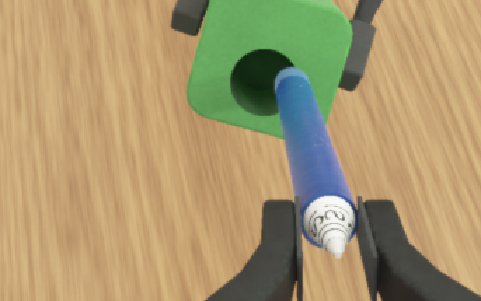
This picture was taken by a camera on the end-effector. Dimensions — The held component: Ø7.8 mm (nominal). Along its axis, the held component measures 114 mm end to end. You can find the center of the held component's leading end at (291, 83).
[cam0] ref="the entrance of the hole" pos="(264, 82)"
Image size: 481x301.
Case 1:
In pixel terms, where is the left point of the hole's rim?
(230, 83)
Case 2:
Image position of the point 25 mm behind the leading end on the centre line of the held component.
(297, 105)
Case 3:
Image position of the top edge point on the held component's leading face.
(291, 71)
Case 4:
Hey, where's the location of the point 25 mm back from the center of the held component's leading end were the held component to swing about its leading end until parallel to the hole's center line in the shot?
(297, 104)
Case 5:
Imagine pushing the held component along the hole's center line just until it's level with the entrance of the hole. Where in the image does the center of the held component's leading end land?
(291, 81)
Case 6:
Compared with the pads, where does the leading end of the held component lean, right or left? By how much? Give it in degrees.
2 degrees left
